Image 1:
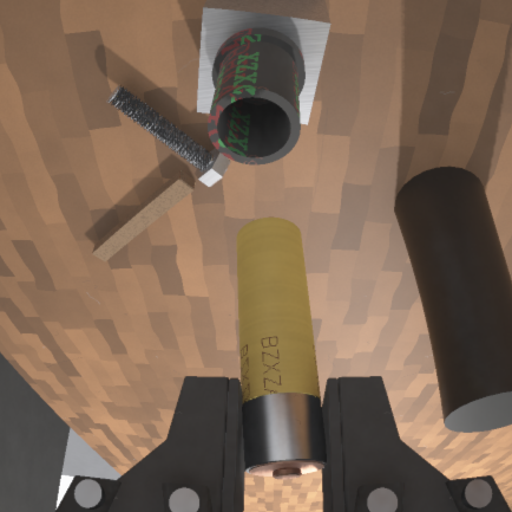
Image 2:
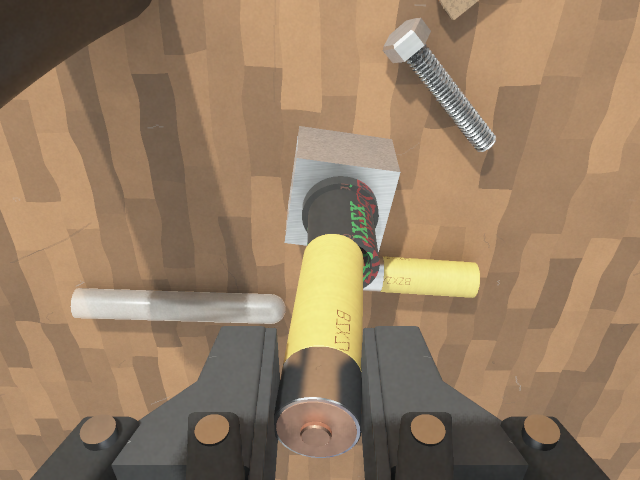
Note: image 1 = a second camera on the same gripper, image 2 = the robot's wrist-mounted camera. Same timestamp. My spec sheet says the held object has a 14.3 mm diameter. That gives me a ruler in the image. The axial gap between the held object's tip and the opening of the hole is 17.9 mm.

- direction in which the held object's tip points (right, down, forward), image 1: [-0.08, -0.84, 0.54]
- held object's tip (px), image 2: (333, 258)
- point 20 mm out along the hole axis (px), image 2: (345, 315)
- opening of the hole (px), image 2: (343, 266)
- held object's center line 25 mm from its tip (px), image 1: (276, 340)
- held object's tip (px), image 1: (268, 237)
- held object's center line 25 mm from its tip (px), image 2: (326, 327)
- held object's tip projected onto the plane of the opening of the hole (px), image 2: (331, 217)
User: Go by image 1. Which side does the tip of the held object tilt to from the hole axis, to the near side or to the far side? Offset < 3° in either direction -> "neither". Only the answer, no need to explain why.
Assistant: near side
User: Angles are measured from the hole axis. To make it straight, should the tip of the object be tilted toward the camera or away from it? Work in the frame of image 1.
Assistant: The tip should be tilted 4.3° away from the camera.
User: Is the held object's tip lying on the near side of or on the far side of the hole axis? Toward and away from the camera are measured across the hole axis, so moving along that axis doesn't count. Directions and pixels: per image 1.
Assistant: far side
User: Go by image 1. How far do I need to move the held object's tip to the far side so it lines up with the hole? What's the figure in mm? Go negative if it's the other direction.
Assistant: -16.2
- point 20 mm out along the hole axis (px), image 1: (249, 187)
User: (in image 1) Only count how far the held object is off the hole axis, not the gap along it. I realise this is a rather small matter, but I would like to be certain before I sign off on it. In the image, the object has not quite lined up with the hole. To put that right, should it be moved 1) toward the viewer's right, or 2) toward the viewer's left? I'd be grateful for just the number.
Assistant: 2
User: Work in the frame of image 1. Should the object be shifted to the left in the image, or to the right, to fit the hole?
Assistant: It should be shifted to the left.
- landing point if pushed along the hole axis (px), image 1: (270, 184)
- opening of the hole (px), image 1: (253, 128)
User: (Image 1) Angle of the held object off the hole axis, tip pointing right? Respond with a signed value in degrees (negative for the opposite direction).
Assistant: -4.6
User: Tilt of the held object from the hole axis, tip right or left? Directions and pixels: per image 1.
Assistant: left
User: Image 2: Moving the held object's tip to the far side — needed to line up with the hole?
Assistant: yes
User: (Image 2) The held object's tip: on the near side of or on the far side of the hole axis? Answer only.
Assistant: near side
